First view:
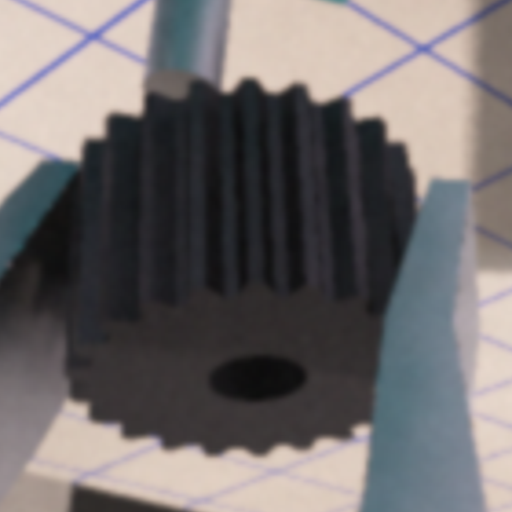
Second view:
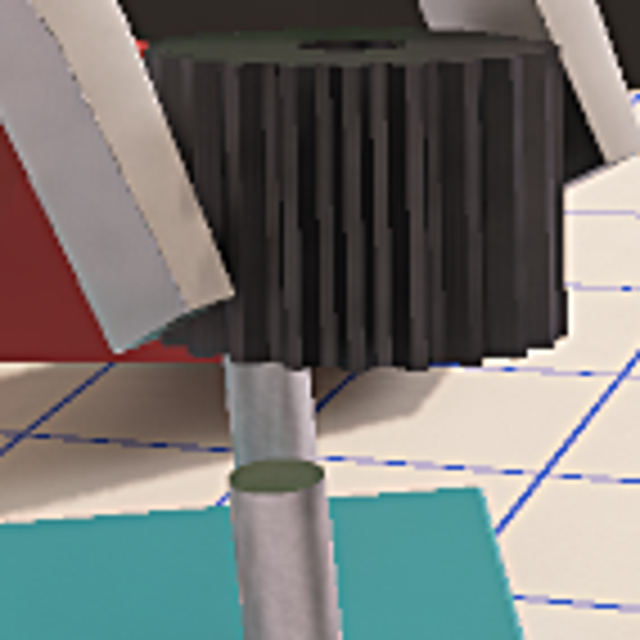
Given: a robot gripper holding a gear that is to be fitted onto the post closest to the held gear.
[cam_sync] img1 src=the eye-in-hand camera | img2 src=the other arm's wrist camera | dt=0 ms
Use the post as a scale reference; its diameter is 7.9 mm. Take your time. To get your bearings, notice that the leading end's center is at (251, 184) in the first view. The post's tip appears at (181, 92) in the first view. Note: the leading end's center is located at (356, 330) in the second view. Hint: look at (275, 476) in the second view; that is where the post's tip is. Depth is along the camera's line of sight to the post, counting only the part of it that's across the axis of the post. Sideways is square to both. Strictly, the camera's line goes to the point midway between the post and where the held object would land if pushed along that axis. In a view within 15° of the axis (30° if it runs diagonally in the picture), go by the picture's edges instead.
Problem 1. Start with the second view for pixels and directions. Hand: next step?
Tilt the gear's back end 5° left and 8° to the near side, pivoting on its leading end. Move the gear 8 mm left and 2 mm to the near side. Then slide it straight on.

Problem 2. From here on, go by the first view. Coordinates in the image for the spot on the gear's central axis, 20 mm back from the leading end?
(257, 350)

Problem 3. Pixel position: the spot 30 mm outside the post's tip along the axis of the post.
(147, 349)

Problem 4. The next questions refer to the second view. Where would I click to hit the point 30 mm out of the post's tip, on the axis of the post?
(238, 117)

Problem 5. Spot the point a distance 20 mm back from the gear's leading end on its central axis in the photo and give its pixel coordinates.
(350, 84)

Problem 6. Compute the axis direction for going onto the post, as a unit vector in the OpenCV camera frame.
[0.11, 0.98, 0.13]

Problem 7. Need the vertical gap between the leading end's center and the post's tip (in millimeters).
11 mm

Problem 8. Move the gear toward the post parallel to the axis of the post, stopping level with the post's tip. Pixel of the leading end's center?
(368, 458)

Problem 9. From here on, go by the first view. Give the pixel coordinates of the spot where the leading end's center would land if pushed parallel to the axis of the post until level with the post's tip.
(260, 97)

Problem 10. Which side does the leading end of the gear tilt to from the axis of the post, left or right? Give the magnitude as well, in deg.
left, 6°

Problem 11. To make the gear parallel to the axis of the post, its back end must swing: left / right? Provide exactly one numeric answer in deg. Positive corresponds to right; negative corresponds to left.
-6
